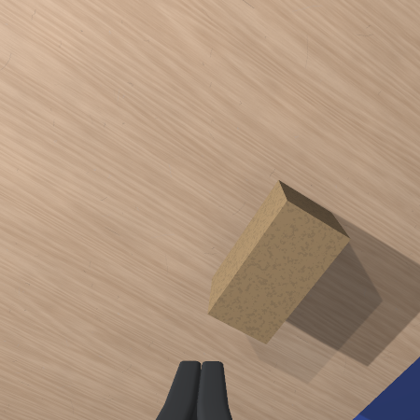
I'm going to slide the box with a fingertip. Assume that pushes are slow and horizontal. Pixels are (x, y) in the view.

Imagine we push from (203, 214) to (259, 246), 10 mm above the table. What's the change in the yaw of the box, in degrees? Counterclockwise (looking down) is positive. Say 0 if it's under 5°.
0
